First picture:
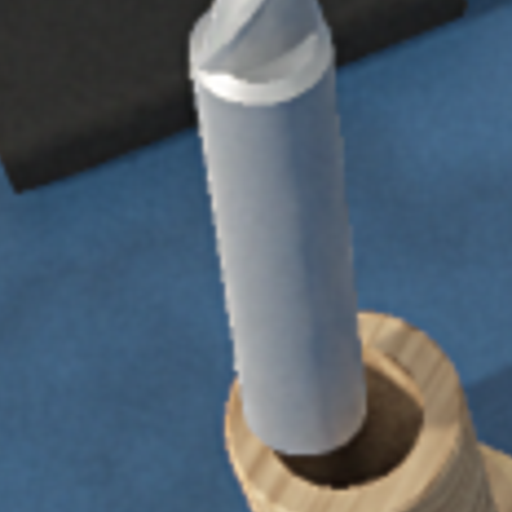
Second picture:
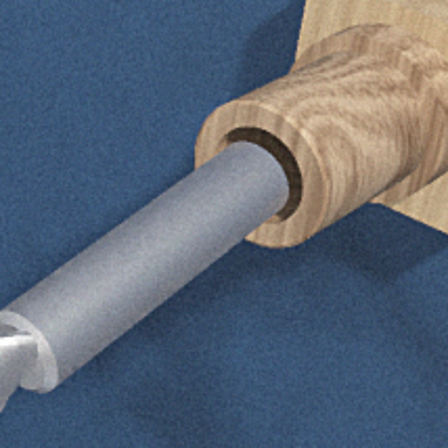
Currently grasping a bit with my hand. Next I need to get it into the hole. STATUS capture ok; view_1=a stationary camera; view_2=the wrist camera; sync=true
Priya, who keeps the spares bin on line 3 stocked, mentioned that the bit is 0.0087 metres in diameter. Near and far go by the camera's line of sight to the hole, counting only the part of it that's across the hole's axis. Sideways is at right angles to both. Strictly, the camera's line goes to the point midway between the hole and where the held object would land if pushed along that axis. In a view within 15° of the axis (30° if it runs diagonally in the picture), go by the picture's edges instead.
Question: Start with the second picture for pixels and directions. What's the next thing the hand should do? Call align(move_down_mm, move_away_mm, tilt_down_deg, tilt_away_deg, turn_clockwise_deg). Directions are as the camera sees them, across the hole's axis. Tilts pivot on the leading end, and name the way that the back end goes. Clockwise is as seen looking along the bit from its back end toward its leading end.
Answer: align(0.0, 2.4, -6, -8, 0)
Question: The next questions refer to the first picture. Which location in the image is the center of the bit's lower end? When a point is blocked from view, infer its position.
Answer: (306, 410)
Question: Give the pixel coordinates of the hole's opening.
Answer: (344, 416)
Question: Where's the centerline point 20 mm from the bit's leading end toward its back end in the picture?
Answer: (284, 238)
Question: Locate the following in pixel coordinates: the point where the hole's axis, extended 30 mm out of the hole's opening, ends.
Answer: (270, 209)
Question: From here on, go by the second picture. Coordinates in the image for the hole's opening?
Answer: (257, 175)
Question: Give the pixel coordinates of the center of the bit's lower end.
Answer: (258, 174)
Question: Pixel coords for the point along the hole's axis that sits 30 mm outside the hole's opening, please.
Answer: (94, 264)
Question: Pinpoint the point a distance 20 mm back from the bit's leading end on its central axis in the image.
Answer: (147, 258)
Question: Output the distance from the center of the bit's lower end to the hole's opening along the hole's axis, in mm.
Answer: 3
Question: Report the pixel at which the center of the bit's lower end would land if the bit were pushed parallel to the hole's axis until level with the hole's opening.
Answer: (272, 166)
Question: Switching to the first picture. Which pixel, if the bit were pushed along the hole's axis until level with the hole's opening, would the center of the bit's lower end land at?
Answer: (312, 427)
